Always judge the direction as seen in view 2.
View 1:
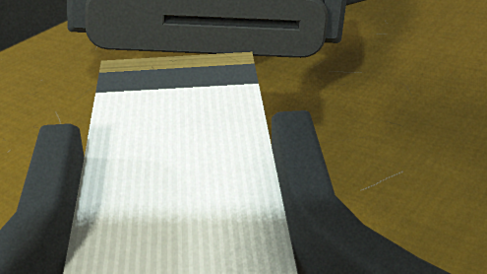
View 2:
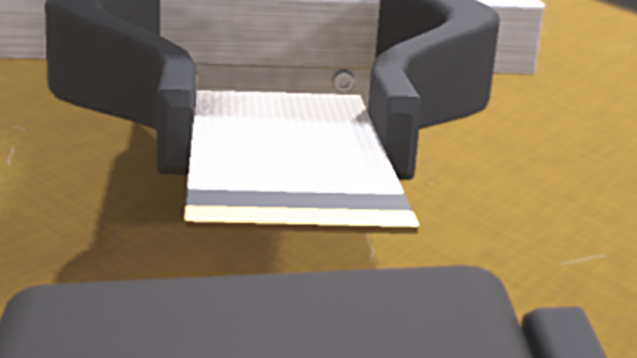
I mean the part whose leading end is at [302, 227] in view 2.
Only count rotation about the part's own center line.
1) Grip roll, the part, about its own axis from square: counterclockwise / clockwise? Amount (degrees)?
0°
